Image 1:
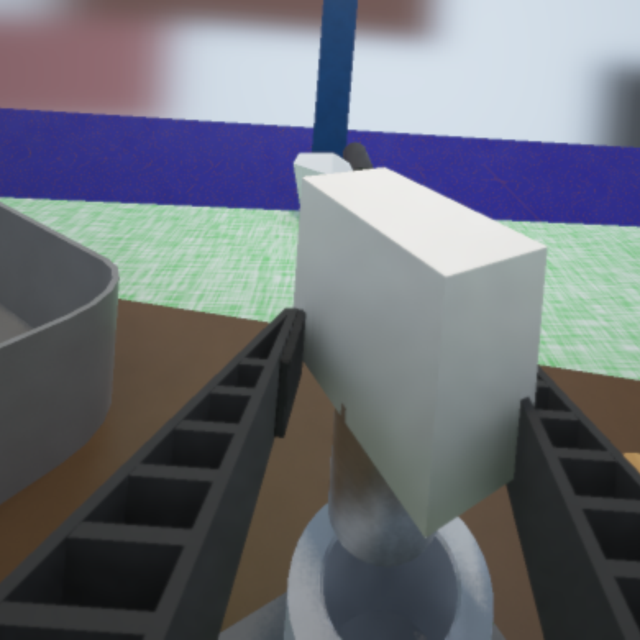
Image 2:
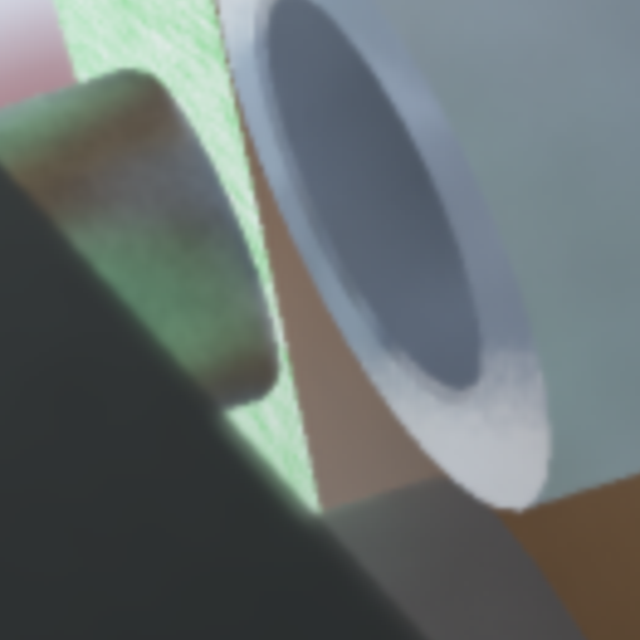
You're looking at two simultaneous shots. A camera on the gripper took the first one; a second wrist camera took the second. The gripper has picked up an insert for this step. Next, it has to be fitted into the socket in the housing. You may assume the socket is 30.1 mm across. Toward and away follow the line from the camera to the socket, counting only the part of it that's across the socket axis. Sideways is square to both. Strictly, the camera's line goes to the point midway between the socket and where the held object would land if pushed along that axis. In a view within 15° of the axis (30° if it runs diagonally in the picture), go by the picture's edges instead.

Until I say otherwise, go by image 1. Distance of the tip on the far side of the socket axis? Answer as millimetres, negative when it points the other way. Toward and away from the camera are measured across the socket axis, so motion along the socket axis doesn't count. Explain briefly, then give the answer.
Image 1: tip at (384, 508), socket at (390, 576)
Image 2: tip at (201, 223), socket at (353, 186)
Let g be the gap along the axis, d the offset away from image 1's camera, and s the offset to the right in image 1
s ≈ -2.8 mm
In image 1 it looks 10.5 mm out along the axis: 0.66 g + 0.75 d + 0.01 s = 10.5
In image 2 it looks 11.7 mm out along the axis: 0.96 g + 0.23 d - 0.18 s = 11.7
Solving: g = 10.5 mm, d = 4.8 mm
Answer: 4.8
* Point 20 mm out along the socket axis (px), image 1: (398, 489)
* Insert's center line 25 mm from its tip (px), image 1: (391, 403)
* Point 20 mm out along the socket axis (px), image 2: (100, 266)
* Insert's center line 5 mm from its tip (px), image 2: (141, 242)
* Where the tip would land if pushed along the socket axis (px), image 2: (329, 183)
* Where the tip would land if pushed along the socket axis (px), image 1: (380, 551)
